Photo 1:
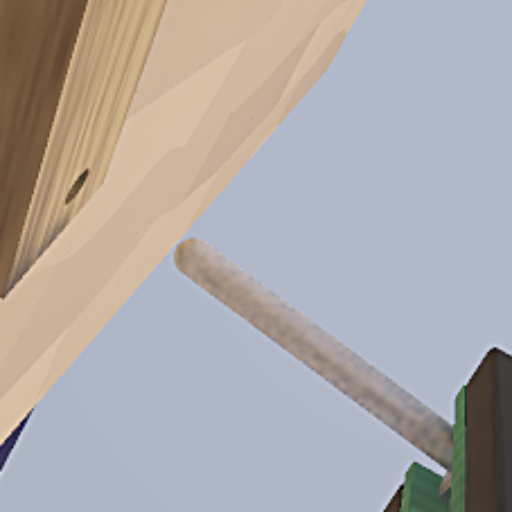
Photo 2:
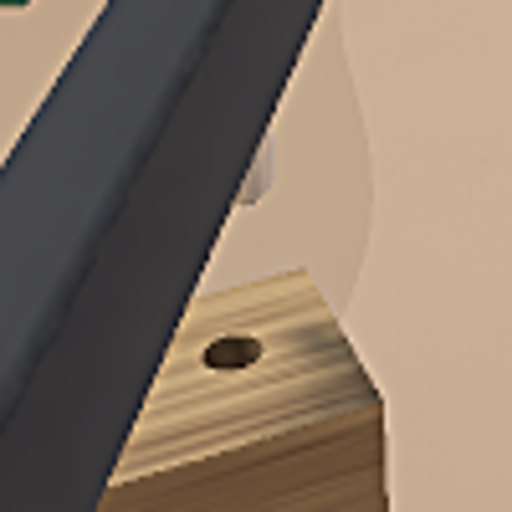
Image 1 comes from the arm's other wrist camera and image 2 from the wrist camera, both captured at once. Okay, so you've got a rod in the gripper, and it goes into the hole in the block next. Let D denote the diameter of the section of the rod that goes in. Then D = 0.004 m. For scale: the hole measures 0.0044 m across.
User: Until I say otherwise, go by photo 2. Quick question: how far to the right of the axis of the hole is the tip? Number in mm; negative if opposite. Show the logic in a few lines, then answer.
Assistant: Tip at (246,198), hole at (232,353)
Gap along the axis ≈ 11.6 mm
Pushed straight in, it lands at (254,336)
Its miss has a component of 23.2 px to the right
Scale that way ≈ 14.13 px/mm
Offset = 23.2 / 14.13 = 1.6 mm
So: 1.6

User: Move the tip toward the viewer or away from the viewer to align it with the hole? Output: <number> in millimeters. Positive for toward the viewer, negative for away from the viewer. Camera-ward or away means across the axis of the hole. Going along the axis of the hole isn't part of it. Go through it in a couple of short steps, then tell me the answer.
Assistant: Photo 2: tip at (246,198), hole at (232,353)
Photo 1: tip at (178,245), hole at (77,186)
Let g be the gap along the axis, d the offset away from photo 2's camera, and s the offset to the right in photo 2
s ≈ 1.6 mm
In photo 2 it looks 10.5 mm out along the axis: 0.82 g + 0.57 d = 10.5
In photo 1 it looks 0.2 mm across the axis (down is positive): -0.63 d + 0.78 s = 0.2
Solving: g = 11.6 mm, d = 1.7 mm
So: 1.7

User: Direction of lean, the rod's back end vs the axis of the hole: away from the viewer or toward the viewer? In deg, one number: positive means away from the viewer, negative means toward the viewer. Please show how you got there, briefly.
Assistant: If it were straight, the rod would be seen about 59° from end-on
It's seen about 48° from end-on
Its back end leans 59 - 48 = 11° toward the viewer, so its tip points away from the viewer
So: -11
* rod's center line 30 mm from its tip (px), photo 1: (405,415)
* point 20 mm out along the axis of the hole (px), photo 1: (248,282)
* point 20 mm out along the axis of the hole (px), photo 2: (217,108)
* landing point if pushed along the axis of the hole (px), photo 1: (79,190)
